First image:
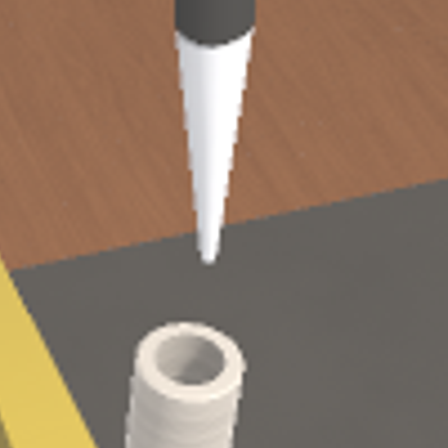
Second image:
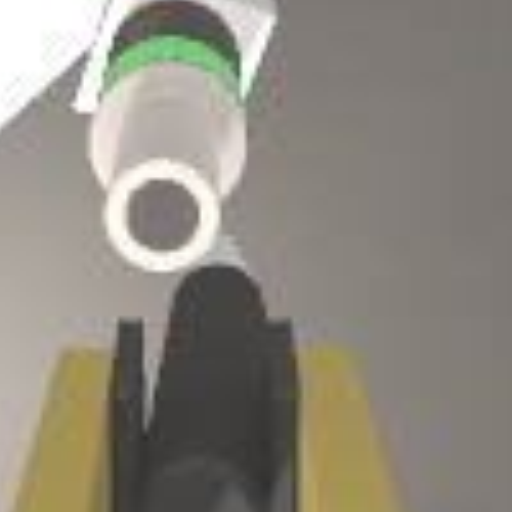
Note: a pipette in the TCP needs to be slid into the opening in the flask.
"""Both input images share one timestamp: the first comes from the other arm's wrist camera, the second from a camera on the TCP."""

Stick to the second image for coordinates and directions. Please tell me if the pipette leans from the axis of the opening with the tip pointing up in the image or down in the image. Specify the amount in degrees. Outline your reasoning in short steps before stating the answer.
Tip at (224, 241)
50 mm back along its center line: (216, 328)
If it were straight, that would be at (228, 368)
The difference has a component of 39.7 px up in the image
At about 9.54 px/mm, that's 39.7 / 9.54 = 4.2 mm
Its back end leans asin(4.2 / 50) = 5° that way, so its tip points down in the image
Answer: Down, 5 deg
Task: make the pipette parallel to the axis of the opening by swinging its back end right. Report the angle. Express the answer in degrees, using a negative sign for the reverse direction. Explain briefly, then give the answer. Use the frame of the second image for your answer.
Tip at (224, 241)
50 mm back along its center line: (216, 328)
If it were straight, that would be at (228, 368)
The difference has a component of 12.0 px left
At about 9.99 px/mm, that's 12.0 / 9.99 = 1.2 mm
Its back end leans asin(1.2 / 50) = 1° that way, so its tip points right
Answer: 1
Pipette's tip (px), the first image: (208, 258)
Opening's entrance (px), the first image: (189, 359)
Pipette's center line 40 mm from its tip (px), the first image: (214, 26)
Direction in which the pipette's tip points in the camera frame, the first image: [0.15, 0.69, 0.71]
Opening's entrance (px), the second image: (162, 215)
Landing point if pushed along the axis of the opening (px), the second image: (223, 216)
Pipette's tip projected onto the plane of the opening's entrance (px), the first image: (198, 320)
